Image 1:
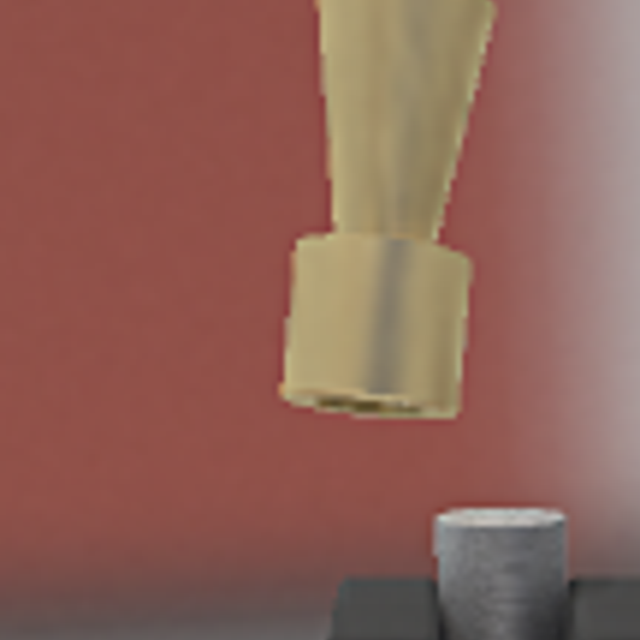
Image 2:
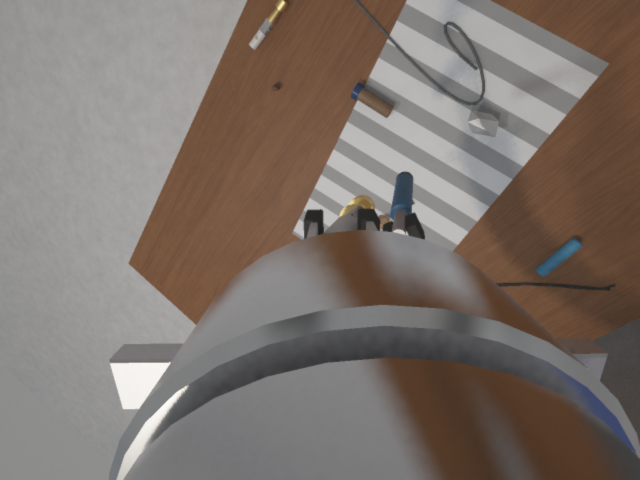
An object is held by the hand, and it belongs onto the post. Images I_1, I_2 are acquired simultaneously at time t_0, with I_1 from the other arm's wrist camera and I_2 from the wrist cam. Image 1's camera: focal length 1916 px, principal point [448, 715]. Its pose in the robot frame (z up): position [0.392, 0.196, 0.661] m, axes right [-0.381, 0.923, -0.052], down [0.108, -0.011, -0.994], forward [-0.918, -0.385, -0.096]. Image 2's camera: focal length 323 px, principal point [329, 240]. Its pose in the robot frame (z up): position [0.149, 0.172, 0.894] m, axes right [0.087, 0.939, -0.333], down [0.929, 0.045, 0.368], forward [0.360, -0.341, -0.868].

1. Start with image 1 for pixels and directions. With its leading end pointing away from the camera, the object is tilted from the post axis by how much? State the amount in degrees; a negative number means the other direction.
-11.4
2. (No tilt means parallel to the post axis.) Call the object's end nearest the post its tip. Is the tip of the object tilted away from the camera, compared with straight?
No
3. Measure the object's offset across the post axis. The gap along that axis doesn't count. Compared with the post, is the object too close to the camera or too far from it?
Too far
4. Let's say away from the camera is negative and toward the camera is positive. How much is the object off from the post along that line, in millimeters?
-34.3 mm
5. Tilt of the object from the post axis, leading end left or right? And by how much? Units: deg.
6.2° left
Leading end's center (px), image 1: [369, 407]
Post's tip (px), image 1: [500, 517]
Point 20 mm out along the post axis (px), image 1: [499, 274]
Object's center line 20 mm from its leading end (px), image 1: [387, 207]
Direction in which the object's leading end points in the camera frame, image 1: [-0.09, 0.99, 0.05]
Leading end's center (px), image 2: [362, 207]
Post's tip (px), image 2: [398, 235]
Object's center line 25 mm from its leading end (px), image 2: [357, 213]
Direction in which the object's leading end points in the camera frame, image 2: [0.23, -0.27, 0.93]
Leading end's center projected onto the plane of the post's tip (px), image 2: [364, 203]
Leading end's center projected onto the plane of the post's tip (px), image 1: [371, 470]
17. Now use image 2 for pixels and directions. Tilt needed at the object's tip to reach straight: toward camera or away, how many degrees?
Toward, 12.8°
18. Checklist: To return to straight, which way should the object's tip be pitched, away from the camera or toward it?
The tip should be pitched 12.8° toward the camera.
